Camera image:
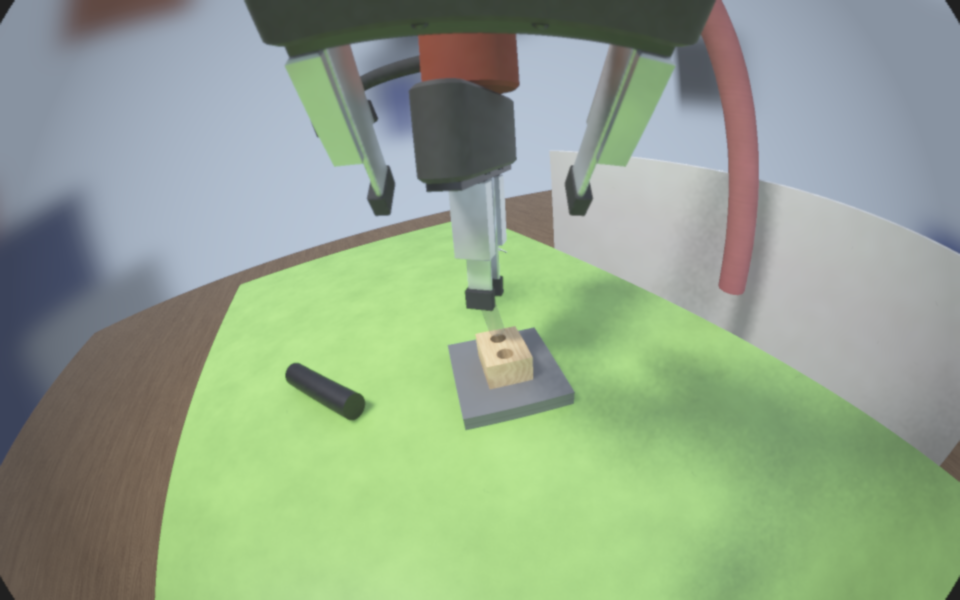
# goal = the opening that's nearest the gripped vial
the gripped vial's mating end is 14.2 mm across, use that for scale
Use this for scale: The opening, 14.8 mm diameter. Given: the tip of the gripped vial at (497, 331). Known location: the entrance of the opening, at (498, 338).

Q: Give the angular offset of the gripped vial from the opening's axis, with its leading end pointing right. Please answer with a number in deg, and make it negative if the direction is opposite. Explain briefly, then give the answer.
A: Leading end at (497, 331)
20 mm back along its center line: (491, 314)
If it were straight, that would be at (495, 312)
The difference has a component of 4.3 px left
At about 1.15 px/mm, that's 4.3 / 1.15 = 3.7 mm
Its back end leans asin(3.7 / 20) = 11° that way, so its leading end points right
Answer: 11

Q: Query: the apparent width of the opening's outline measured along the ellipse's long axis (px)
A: 16

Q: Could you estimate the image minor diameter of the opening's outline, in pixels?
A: 9

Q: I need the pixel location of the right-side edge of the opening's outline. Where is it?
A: (506, 337)

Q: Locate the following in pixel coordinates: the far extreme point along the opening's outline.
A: (497, 333)

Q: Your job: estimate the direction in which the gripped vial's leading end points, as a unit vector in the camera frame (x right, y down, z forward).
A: [0.30, 0.80, 0.53]

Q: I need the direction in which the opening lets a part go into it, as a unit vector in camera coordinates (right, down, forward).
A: [0.11, 0.88, 0.47]

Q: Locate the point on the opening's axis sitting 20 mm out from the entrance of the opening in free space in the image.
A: (496, 319)

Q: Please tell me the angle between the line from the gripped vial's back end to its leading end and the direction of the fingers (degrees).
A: 15

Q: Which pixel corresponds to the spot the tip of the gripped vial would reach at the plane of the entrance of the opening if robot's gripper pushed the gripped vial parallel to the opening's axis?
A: (498, 337)
